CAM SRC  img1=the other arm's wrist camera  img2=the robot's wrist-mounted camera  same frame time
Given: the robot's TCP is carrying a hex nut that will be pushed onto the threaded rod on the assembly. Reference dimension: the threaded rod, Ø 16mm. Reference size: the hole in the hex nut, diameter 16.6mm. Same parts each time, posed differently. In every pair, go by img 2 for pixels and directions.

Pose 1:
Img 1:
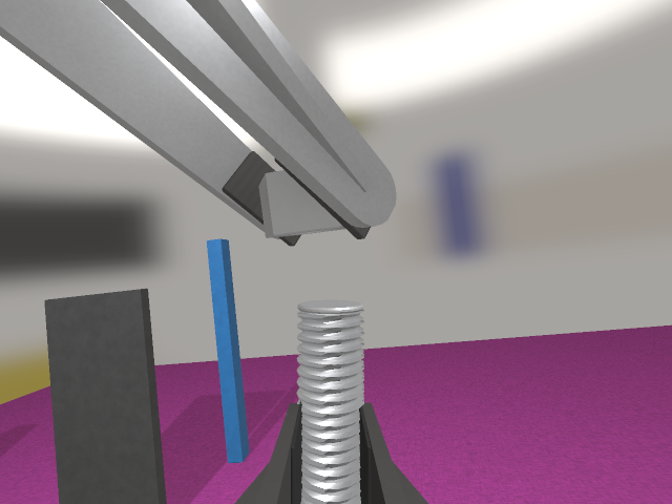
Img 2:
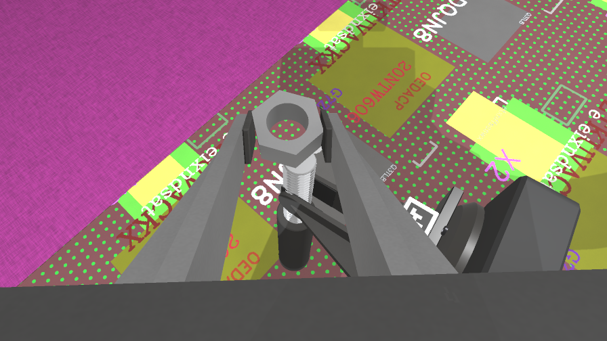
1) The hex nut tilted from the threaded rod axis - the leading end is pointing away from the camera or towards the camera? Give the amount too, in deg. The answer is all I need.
8.0 degrees away

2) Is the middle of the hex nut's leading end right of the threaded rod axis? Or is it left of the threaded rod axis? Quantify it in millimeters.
5.6 mm left

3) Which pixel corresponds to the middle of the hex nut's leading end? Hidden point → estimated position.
(287, 137)

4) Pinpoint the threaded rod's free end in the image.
(299, 160)

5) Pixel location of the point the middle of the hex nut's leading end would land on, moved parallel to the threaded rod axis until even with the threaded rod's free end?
(287, 158)

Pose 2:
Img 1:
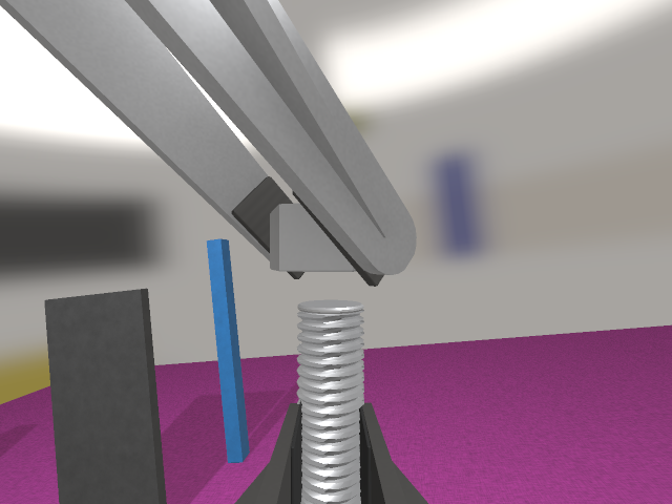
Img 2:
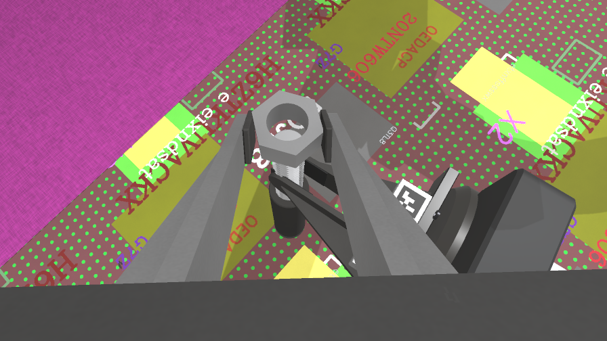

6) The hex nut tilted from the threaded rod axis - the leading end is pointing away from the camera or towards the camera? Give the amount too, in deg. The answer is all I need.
0.4 degrees away

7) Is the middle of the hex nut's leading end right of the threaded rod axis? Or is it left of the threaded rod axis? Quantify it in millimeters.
0.0 mm

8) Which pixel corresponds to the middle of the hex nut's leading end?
(287, 137)

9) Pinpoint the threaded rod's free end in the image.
(288, 144)

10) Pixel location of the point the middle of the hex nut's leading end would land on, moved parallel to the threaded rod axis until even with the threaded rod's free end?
(288, 145)

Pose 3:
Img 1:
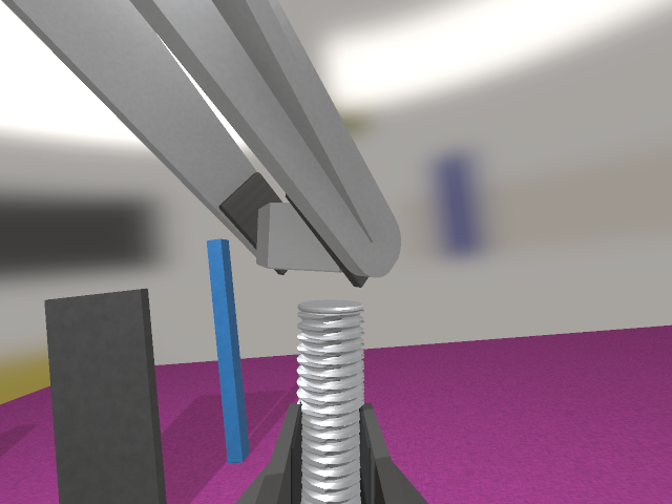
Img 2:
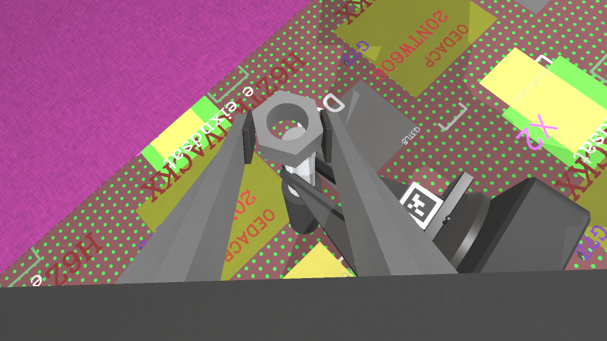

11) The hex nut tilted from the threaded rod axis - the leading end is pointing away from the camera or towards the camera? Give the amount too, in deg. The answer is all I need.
0.5 degrees towards

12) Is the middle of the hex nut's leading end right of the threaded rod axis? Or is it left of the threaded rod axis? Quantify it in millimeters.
4.0 mm left

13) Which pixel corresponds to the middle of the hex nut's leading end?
(287, 137)

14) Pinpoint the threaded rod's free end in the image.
(297, 141)

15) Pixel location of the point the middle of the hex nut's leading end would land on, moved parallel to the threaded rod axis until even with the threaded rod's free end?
(288, 145)

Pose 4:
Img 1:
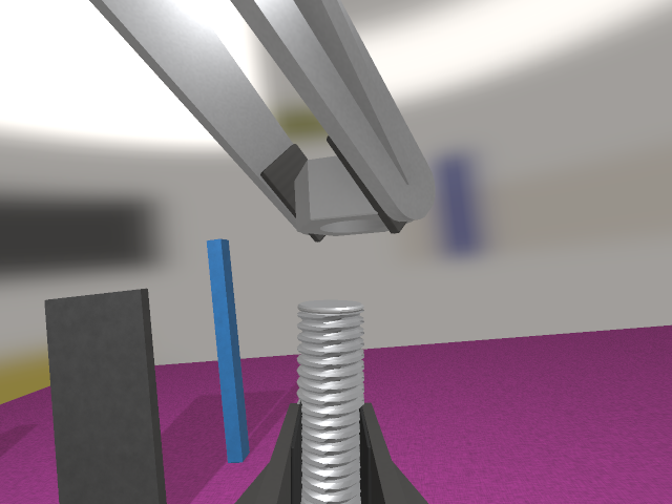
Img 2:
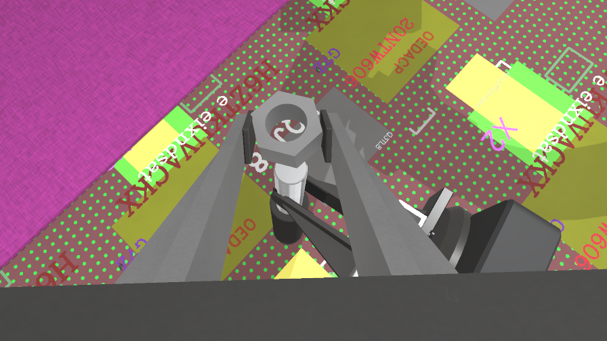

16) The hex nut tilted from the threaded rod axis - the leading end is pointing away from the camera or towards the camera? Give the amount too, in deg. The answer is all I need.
0.1 degrees away

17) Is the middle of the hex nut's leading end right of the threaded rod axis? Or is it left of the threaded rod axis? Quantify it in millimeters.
1.2 mm left

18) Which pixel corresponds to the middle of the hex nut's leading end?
(289, 137)

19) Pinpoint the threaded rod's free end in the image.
(290, 168)

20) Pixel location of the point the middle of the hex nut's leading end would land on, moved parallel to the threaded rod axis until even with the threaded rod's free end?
(288, 153)
